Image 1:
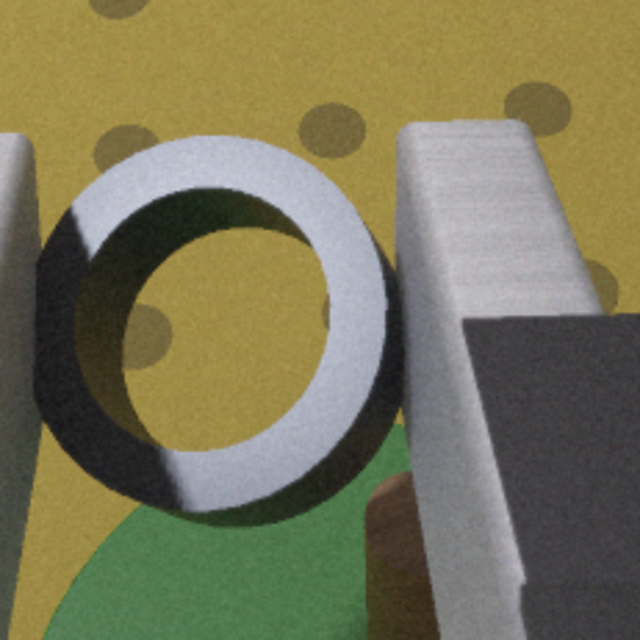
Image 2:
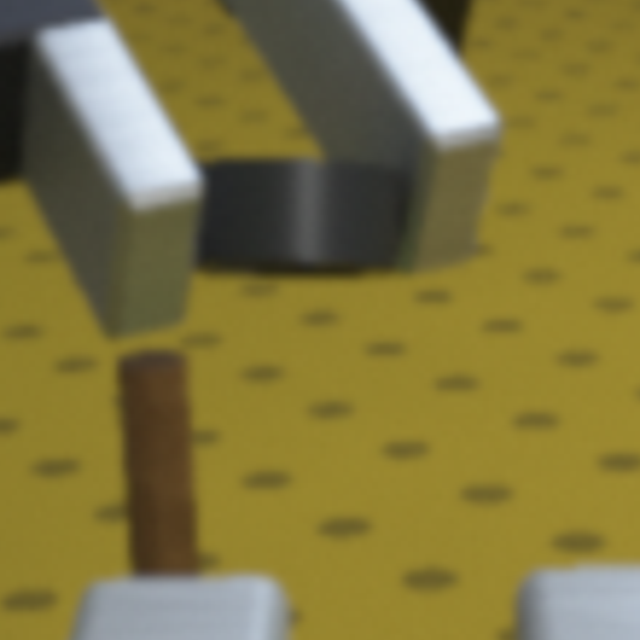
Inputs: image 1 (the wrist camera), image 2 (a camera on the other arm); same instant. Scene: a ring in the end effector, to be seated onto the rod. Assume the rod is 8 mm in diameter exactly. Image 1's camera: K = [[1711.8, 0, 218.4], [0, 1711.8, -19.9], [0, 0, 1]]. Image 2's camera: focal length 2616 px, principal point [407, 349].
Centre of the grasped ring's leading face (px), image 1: [239, 347]
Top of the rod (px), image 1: [418, 521]
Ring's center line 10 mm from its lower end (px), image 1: [204, 318]
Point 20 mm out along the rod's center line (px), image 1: [422, 398]
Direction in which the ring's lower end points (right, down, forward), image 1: [0.25, 0.39, 0.89]
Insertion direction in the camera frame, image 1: [0.07, 0.64, 0.76]
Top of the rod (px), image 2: [152, 359]
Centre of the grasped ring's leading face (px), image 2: [283, 271]
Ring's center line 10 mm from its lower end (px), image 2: [284, 180]
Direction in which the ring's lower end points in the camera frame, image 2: [-0.02, 1.00, -0.04]
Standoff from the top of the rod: 11 mm
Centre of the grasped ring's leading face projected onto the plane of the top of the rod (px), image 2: [287, 362]
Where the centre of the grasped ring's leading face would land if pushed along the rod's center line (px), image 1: [248, 412]

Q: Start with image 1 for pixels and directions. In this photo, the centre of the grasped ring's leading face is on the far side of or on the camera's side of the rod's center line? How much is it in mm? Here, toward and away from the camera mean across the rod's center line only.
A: Far side, 9 mm

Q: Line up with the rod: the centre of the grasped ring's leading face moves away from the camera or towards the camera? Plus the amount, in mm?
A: Towards, 9 mm

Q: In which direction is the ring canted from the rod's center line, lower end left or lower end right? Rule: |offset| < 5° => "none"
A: Right

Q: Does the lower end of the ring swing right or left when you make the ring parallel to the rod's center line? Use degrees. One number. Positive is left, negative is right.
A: 11

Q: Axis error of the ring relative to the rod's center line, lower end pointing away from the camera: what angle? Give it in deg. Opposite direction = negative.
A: 16

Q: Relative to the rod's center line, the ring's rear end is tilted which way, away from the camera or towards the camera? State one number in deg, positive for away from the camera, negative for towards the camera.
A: -16

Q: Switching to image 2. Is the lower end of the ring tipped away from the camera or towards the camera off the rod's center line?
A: Towards

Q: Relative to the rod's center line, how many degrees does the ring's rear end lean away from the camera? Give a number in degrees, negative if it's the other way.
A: 19

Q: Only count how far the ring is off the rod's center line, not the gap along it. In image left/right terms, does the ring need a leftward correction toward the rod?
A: Yes

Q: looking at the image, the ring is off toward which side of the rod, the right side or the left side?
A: the right side
